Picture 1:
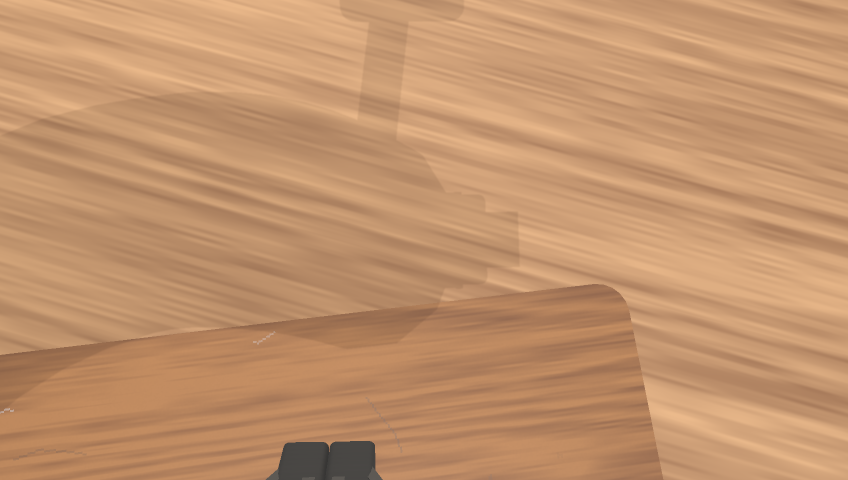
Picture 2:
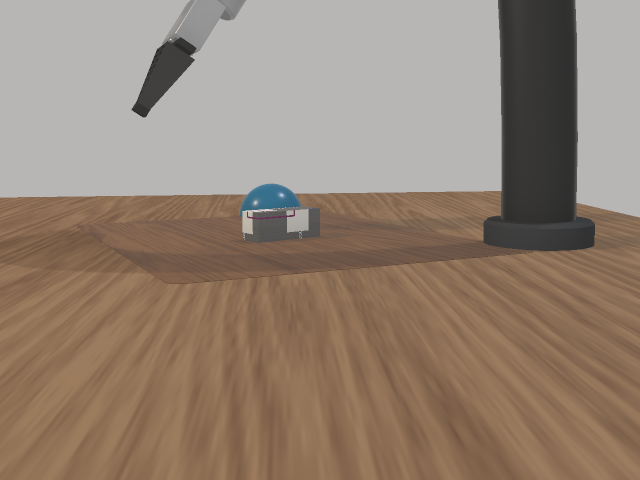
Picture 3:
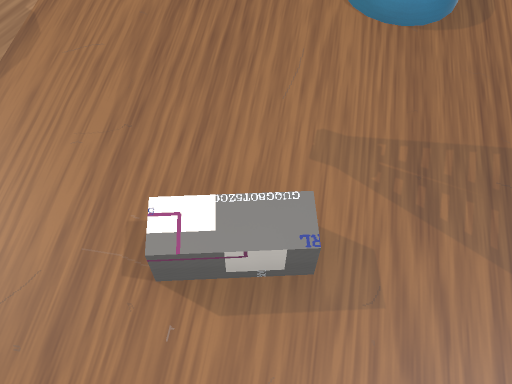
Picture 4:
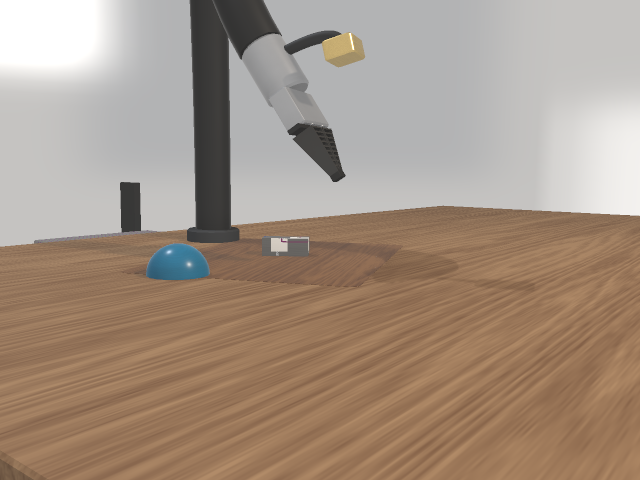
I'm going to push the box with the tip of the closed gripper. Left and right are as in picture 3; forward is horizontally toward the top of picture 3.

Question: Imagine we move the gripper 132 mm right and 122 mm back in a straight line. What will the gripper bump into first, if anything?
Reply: Nothing
